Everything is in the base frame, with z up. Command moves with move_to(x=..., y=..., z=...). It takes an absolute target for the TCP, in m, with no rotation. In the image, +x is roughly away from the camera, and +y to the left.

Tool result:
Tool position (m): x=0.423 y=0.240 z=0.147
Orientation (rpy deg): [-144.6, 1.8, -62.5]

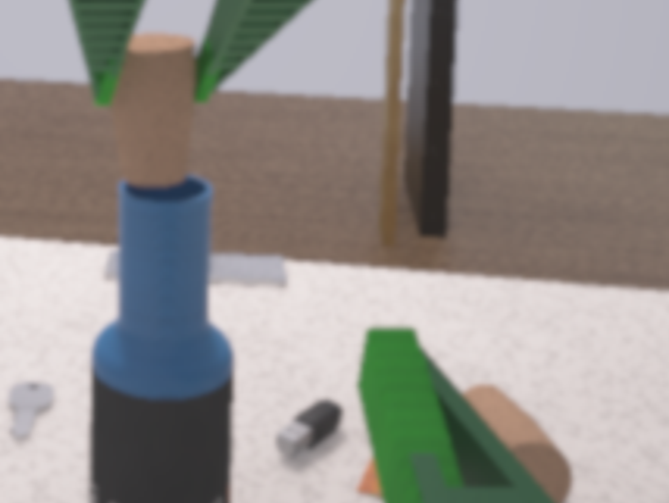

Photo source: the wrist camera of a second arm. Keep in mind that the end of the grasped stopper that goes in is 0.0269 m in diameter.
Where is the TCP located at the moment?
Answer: x=0.423 y=0.240 z=0.147
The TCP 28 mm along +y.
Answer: move_to(x=0.423, y=0.268, z=0.147)
